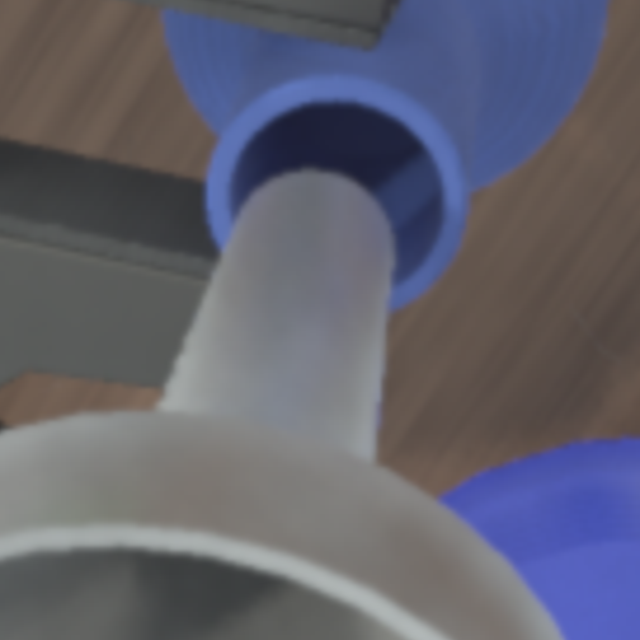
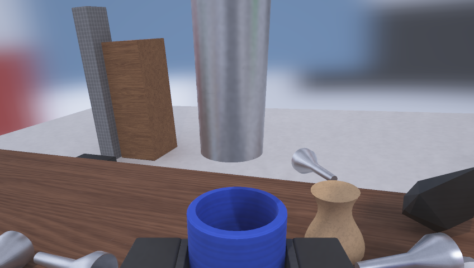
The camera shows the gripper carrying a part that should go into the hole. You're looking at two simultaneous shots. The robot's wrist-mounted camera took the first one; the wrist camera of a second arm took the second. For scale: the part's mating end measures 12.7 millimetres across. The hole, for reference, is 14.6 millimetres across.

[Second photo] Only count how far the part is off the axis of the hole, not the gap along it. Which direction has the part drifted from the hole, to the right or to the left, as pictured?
It has drifted to the left.
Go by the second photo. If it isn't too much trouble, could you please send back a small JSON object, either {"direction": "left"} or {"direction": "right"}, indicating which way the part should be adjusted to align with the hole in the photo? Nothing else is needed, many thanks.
{"direction": "right"}
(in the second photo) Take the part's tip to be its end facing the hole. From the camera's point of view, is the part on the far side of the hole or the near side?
The near side
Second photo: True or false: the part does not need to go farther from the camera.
False
